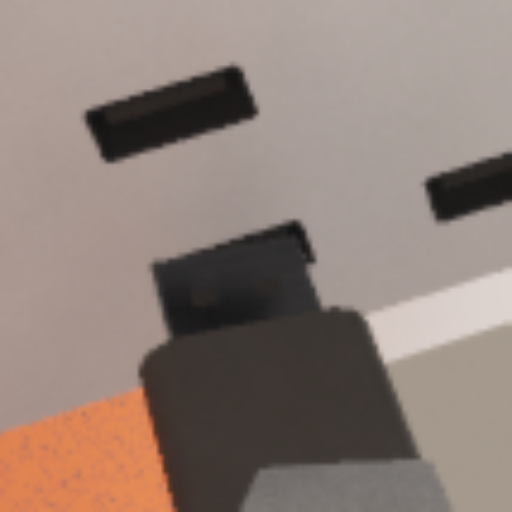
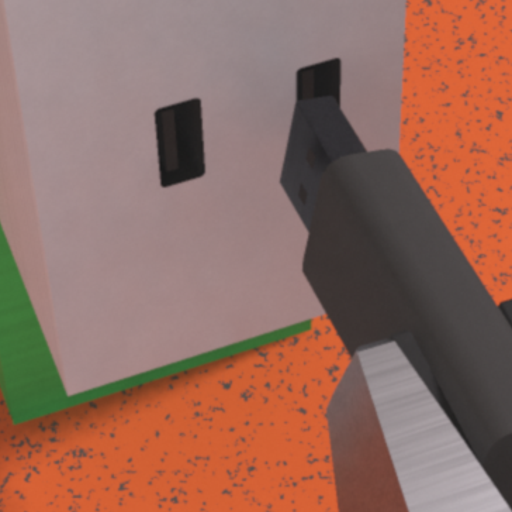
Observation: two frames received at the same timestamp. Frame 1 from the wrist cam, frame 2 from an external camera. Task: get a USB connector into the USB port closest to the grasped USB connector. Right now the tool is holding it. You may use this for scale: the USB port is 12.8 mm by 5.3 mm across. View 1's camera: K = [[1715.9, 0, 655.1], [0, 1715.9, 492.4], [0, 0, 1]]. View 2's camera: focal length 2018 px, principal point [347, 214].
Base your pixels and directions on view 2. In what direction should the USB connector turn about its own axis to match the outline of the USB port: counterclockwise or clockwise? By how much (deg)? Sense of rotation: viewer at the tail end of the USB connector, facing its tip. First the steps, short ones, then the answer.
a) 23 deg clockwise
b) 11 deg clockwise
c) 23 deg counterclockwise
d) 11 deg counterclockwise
Across its tip, its midline runs from [286, 141] to [323, 135]
Matched to the USB port, that would run from [286, 144] to [323, 132]
So it's rolled about 11° clockwise
So: d

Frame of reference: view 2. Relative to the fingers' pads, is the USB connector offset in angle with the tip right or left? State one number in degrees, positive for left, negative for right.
-5

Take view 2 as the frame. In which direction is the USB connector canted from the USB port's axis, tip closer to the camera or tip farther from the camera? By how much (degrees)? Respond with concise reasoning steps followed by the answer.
If it were straight, the USB connector would be seen about 51° from end-on
It's seen about 49° from end-on
Its tail end leans 51 - 49 = 2° closer to the camera, so its tip points farther from the camera
So: 2 deg farther
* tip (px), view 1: [226, 267]
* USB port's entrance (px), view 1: [237, 263]
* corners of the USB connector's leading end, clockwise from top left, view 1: [149, 260], [295, 233], [300, 274], [157, 302]
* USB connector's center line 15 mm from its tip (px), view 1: [266, 388]
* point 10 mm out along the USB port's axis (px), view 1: [256, 339]
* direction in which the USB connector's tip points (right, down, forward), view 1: [-0.36, -0.71, 0.61]
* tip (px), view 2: [305, 138]
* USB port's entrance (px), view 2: [318, 103]
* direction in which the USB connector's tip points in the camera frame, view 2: [-0.40, -0.67, 0.63]
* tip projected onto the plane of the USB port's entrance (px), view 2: [292, 114]
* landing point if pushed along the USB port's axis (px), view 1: [219, 238]

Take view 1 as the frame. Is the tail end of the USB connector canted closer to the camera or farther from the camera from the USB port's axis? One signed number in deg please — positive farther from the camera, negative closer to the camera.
1
